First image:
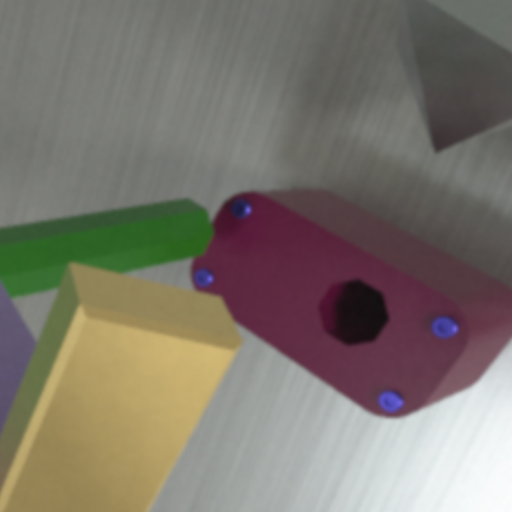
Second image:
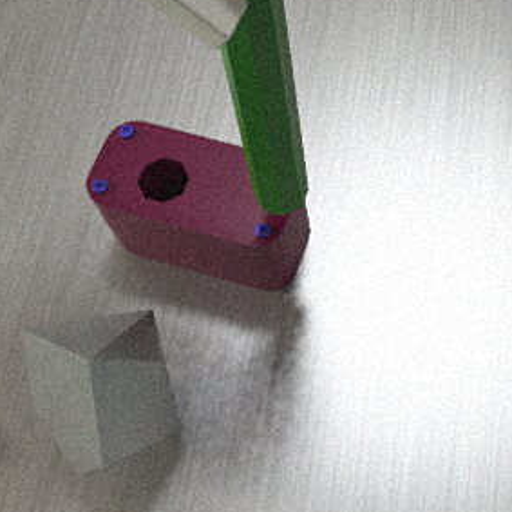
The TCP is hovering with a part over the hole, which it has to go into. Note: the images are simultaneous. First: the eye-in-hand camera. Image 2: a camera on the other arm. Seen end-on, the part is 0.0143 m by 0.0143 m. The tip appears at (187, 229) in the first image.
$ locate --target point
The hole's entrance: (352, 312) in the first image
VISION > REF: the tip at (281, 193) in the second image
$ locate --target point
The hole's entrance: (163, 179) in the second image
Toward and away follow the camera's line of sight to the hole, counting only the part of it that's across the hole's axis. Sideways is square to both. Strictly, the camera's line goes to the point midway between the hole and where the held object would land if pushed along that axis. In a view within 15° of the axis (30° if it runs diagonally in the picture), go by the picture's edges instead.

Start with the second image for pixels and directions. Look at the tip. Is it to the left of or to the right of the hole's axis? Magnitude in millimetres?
right, 31 mm

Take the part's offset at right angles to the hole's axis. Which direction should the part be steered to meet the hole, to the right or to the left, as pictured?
It should be steered to the left.

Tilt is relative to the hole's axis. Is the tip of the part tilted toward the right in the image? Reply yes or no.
no

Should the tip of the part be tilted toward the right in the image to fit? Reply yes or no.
yes

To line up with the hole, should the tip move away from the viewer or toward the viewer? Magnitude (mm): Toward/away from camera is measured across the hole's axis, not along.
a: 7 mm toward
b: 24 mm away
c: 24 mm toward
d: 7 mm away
b

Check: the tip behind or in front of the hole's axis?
in front

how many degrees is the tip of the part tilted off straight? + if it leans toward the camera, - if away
+3°

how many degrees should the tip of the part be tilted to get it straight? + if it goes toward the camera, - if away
-3°

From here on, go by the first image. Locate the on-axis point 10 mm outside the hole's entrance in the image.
(332, 317)

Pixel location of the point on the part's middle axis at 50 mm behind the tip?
(48, 256)

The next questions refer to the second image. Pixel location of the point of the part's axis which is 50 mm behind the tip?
(260, 77)

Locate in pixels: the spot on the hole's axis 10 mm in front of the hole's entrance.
(155, 162)

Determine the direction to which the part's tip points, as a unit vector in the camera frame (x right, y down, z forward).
[0.00, 0.47, 0.88]

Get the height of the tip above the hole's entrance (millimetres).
12 mm

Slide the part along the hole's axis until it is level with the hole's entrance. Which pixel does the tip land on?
(286, 213)

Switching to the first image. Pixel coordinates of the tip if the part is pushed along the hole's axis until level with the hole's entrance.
(213, 226)

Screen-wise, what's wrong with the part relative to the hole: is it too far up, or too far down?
It's too far up on the screen.

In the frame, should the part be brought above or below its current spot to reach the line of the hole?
Below
